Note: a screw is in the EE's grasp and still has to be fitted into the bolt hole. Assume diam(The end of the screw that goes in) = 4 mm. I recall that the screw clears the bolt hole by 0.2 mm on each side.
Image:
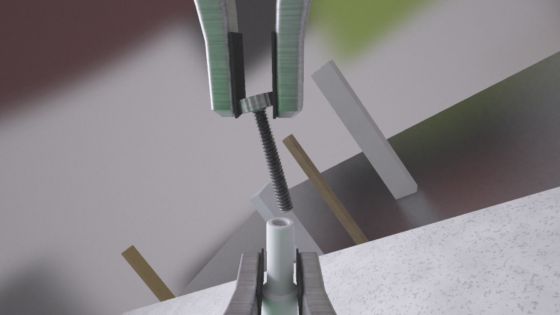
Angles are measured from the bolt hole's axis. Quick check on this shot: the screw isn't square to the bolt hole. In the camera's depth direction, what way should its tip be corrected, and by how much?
Away from the camera, 3°
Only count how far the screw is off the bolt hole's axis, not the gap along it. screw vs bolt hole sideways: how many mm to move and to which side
2 mm, left
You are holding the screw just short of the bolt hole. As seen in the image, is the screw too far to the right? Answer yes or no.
Yes
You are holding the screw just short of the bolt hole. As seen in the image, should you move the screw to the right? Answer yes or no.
No
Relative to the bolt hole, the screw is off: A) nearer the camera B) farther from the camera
A
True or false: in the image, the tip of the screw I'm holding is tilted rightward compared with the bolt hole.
True
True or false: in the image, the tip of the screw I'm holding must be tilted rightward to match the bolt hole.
False
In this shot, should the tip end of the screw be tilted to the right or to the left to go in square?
It should be tilted to the left.
